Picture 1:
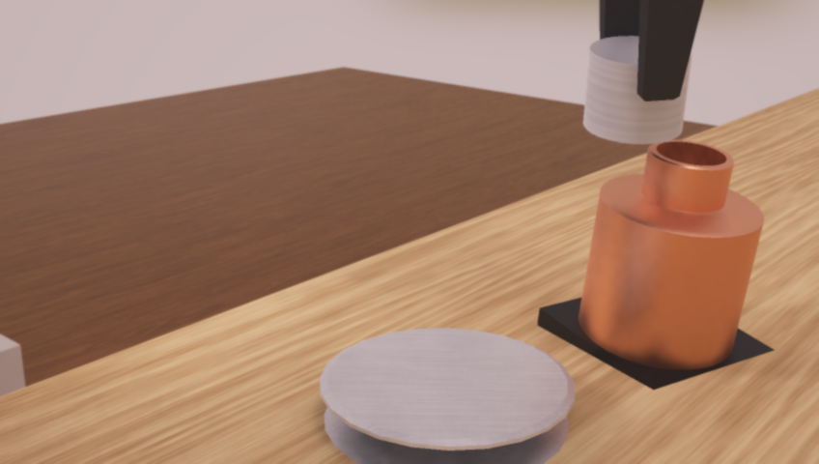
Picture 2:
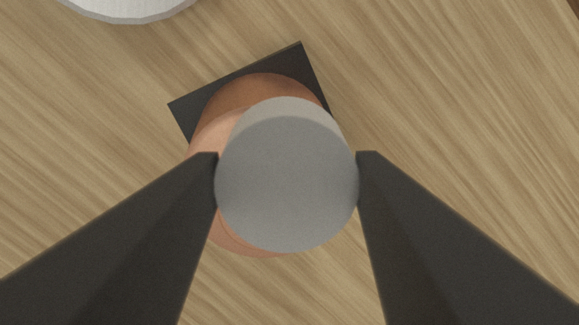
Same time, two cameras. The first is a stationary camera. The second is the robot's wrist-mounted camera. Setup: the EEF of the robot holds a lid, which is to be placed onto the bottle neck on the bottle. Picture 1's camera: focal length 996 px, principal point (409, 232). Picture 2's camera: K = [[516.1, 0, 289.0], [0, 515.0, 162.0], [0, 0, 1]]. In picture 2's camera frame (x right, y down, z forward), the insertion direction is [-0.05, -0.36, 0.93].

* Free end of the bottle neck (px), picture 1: (691, 153)
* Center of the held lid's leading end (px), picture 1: (632, 126)
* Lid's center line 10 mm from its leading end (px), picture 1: (634, 102)
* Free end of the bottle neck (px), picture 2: (265, 210)
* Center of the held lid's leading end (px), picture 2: (286, 155)
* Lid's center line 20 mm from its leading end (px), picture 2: (286, 174)
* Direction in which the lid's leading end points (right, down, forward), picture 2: [-0.01, -0.28, 0.96]
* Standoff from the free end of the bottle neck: 8 mm
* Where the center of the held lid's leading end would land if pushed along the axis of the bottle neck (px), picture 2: (285, 147)
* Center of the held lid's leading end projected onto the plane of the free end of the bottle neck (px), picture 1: (628, 145)

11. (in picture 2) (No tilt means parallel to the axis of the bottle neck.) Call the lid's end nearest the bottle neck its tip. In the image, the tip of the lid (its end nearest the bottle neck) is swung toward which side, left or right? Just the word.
right

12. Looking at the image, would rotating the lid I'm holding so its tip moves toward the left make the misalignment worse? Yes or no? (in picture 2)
No

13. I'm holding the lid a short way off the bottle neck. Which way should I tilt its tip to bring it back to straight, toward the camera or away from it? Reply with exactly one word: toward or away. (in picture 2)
toward

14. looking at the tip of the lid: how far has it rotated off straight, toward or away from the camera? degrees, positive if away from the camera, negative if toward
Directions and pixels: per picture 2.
+5°

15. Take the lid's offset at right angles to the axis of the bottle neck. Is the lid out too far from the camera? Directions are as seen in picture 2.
No

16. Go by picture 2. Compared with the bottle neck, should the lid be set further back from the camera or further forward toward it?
Further back
